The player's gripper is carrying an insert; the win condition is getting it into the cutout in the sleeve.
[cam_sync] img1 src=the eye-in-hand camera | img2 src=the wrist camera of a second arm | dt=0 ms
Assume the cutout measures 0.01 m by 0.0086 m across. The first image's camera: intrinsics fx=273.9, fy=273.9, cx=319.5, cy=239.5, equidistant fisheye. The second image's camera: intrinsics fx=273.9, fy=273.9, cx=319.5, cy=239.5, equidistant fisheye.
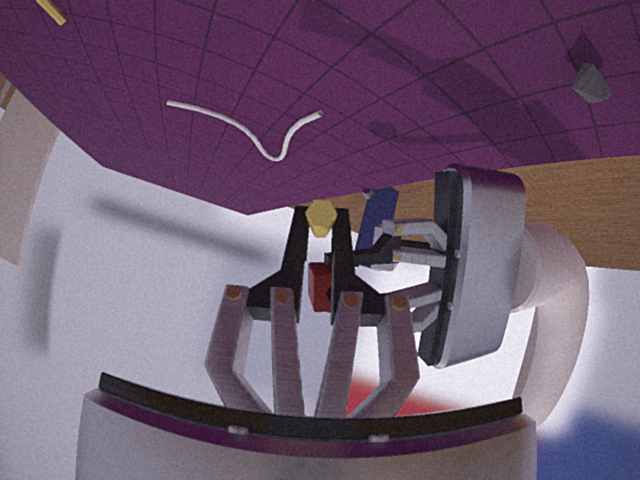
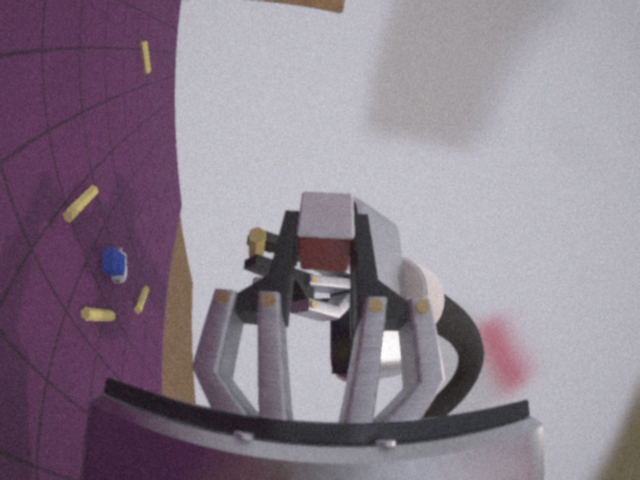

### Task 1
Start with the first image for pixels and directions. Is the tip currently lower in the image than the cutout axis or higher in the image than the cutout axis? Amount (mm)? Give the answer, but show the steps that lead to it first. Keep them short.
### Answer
Tip at [320, 229], cutout at [335, 293]
Gap along the axis ≈ 2.2 mm
Pushed straight in, it lands at [319, 228]
Its miss has a component of 65.6 px toward the top of the picture
Scale that way ≈ 1.97 px/mm
Offset = 65.6 / 1.97 = 33.3 mm
Answer: 33.3 mm higher

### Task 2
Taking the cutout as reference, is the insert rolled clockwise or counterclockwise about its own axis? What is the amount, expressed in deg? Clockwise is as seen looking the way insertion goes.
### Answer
4 degrees clockwise

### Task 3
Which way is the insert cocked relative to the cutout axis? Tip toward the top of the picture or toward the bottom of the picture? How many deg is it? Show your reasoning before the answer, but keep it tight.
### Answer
Tip at [320, 229]
30 mm back along its center line: [321, 220]
If it were straight, that would be at [333, 239]
The difference has a component of 18.7 px toward the top of the picture
At about 2.74 px/mm, that's 18.7 / 2.74 = 6.8 mm
Its tail end leans asin(6.8 / 30) = 13° that way, so its tip points toward the bottom of the picture
Answer: 13 degrees down

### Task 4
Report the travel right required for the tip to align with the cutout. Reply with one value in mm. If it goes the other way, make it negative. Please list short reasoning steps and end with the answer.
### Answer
Tip at [320, 229], cutout at [335, 293]
Gap along the axis ≈ 2.2 mm
Pushed straight in, it lands at [319, 228]
Its miss has a component of 15.7 px left
Scale that way ≈ 2.01 px/mm
Offset = 15.7 / 2.01 = 7.8 mm
Answer: 7.8

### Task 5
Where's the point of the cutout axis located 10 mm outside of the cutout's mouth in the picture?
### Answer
[339, 300]

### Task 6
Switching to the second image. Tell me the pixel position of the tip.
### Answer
[257, 234]

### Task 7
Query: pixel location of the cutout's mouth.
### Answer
[324, 249]

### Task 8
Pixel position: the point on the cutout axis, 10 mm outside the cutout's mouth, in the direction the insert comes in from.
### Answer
[324, 261]

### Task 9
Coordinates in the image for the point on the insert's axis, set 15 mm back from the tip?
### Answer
[256, 247]

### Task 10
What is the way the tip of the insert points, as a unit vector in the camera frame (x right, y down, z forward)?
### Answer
[0.23, -0.42, -0.88]

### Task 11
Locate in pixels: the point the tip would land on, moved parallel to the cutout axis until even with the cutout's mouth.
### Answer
[256, 232]

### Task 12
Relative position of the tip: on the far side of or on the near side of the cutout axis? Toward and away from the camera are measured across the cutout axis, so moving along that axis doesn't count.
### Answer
Far side
